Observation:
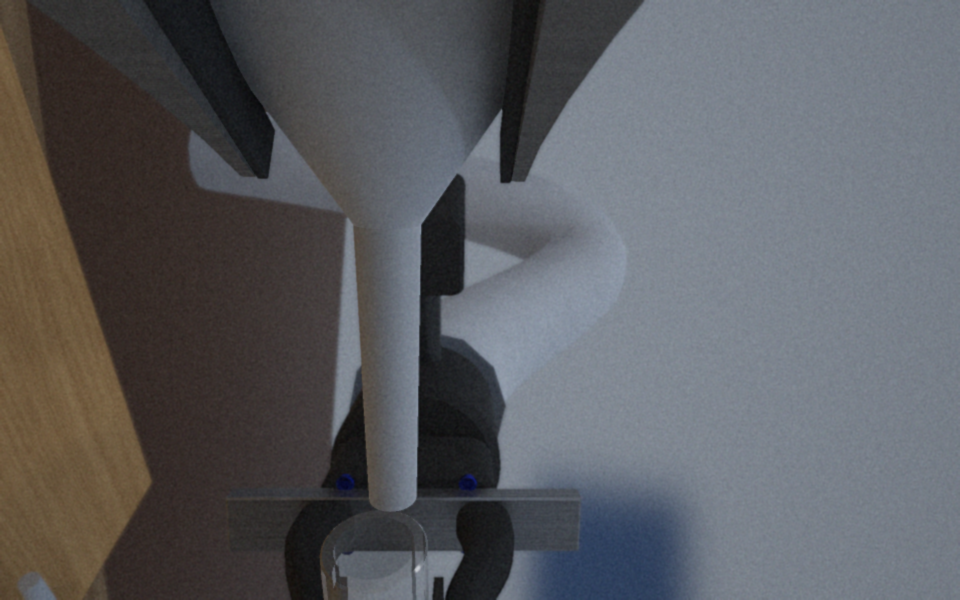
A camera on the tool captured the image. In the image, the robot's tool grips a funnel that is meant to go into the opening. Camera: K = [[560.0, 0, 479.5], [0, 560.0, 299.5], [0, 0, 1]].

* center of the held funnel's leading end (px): (393, 496)
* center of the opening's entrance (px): (374, 546)
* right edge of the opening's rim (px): (414, 541)
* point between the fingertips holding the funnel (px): (386, 157)
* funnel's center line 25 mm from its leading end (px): (390, 368)
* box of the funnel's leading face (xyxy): [369, 483, 416, 511]
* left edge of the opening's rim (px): (333, 551)
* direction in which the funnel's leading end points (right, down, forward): [-0.02, 0.96, 0.27]
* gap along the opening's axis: 6 mm
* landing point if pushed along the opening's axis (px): (394, 523)
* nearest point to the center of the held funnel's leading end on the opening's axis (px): (372, 518)
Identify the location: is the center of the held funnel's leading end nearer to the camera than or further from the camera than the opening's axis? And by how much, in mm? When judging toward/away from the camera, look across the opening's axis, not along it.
5 mm further
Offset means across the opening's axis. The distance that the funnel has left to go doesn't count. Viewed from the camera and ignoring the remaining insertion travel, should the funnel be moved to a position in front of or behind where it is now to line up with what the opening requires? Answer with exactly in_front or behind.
in_front
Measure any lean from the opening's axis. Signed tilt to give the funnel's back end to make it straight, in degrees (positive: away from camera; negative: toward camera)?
-6°
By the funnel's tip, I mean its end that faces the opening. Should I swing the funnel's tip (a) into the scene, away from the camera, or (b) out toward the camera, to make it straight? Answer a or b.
a
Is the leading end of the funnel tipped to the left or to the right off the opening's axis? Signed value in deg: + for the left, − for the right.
1
